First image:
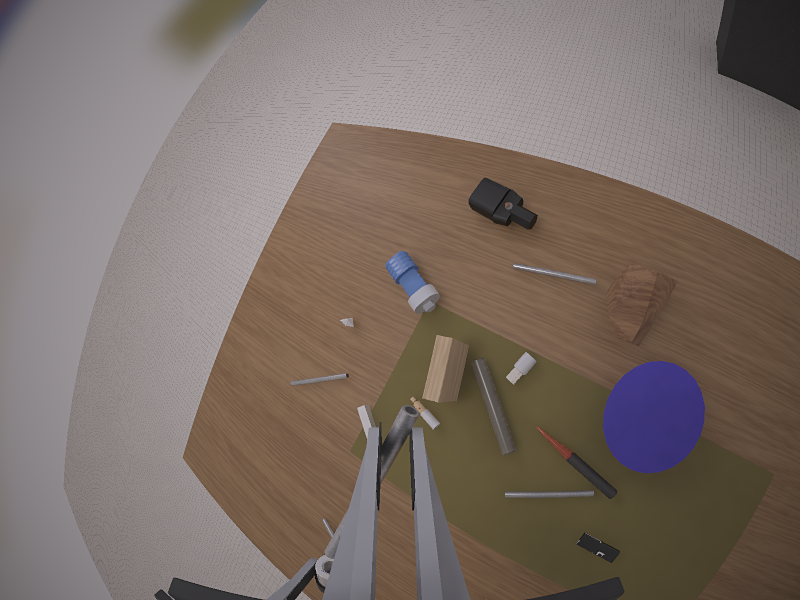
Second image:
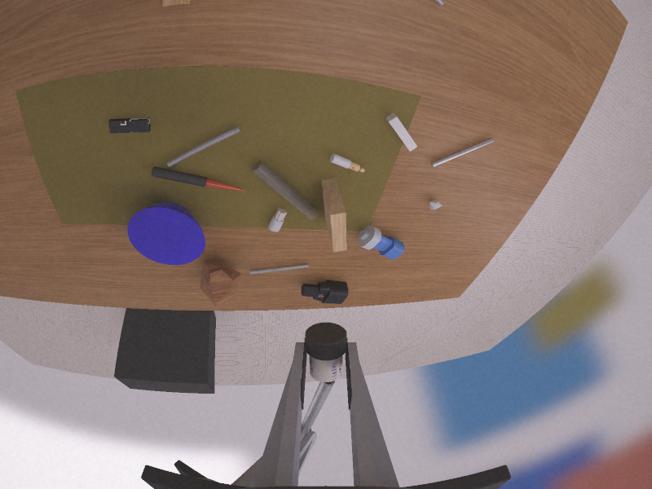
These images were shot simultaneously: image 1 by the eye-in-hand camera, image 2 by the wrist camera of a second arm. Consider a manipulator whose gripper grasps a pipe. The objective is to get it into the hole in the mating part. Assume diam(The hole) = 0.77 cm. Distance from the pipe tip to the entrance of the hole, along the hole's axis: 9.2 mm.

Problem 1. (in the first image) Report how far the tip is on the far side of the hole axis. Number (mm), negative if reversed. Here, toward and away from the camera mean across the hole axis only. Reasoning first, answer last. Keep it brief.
The first image: tip at (331, 553), hole at (330, 566)
The second image: tip at (328, 380), hole at (325, 372)
Let g be the gap along the axis, d the offset away from the first image's camera, and s the offset to the right in the first image
s ≈ 1.4 mm
In the first image it looks 7.2 mm out along the axis: 0.4 g + 0.92 d - 0.01 s = 7.2
In the second image it looks 4.4 mm out along the axis: 0.75 g - 0.53 d - 0.39 s = 4.4
Solving: g = 9.3 mm, d = 3.8 mm
=> 3.8
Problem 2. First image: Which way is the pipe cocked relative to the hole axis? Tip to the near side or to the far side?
Near side
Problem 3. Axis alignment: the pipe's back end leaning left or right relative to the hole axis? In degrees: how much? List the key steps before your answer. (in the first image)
Tip at (331, 553)
50 mm back along its center line: (365, 494)
If it were straight, that would be at (325, 502)
The difference has a component of 40.7 px right
At about 2.39 px/mm, that's 40.7 / 2.39 = 17.0 mm
Its back end leans asin(17.0 / 50) = 20° that way, so its tip points left
=> Right, 20°
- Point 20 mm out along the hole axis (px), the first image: (328, 551)
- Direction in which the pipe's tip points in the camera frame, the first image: [-0.39, 0.89, 0.22]
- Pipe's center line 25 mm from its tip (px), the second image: (318, 400)
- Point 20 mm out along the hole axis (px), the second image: (325, 399)
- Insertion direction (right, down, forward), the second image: [0.00, -0.96, -0.28]
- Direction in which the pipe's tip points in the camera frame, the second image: [0.22, -0.82, -0.52]
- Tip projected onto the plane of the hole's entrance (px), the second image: (328, 367)
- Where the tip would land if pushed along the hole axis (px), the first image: (332, 560)
